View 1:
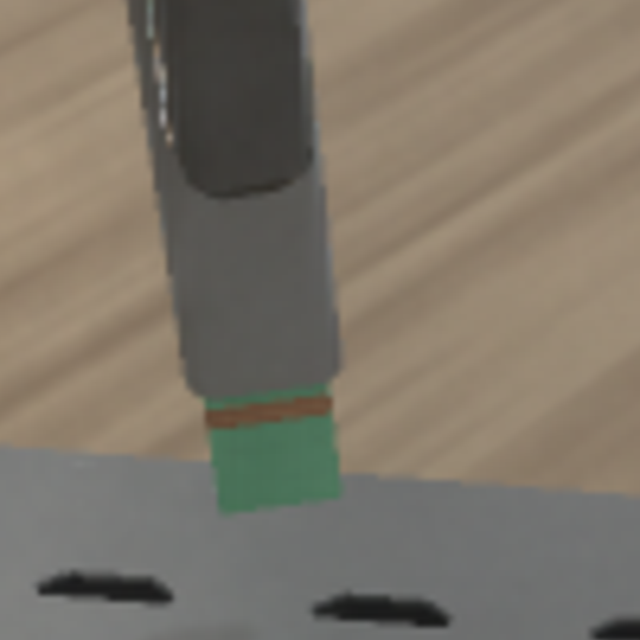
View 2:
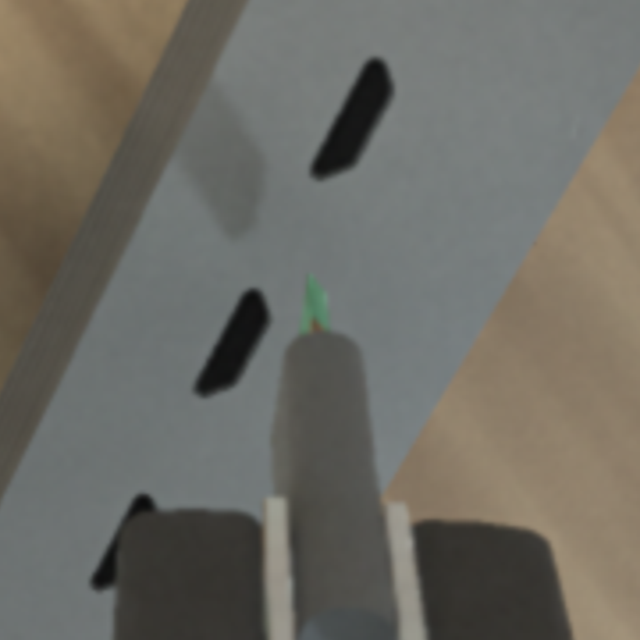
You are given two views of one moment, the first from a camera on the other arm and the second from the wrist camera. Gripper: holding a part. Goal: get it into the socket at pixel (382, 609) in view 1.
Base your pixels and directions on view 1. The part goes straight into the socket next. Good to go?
Not yet. Tilt the part's back end 2° to the right and 5° further from the camera, pivoting on its tip. Twist it 18° clockwise, as seen from its back end. Move the part 5.9 mm to the right and 2.9 mm nearer to the camera. Then push it straight in.
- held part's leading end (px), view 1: [280, 500]
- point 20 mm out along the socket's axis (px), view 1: [367, 316]
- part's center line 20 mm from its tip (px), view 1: [242, 209]
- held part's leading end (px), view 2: [310, 326]
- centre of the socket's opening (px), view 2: [236, 346]
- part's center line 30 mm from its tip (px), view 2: [332, 598]
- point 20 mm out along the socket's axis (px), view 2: [265, 523]
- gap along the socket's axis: 6.3 mm
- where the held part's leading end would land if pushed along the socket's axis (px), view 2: [299, 276]
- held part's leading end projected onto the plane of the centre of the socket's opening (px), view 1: [286, 586]
